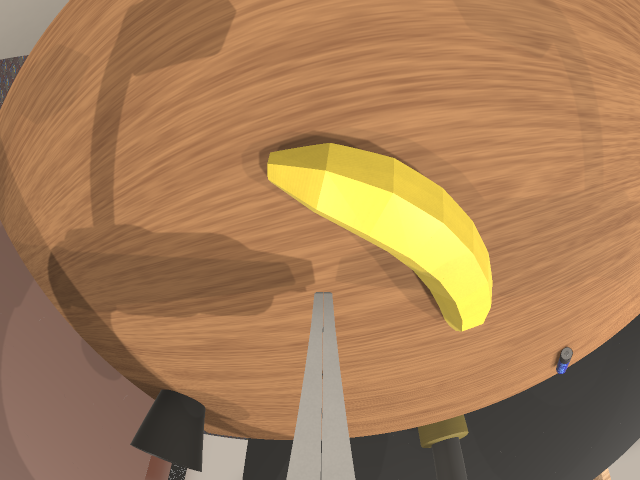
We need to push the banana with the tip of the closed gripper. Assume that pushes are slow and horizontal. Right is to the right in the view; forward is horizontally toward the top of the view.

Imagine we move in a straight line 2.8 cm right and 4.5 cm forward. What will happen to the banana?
It slides, and turns clockwise by about 20° (seen from above).
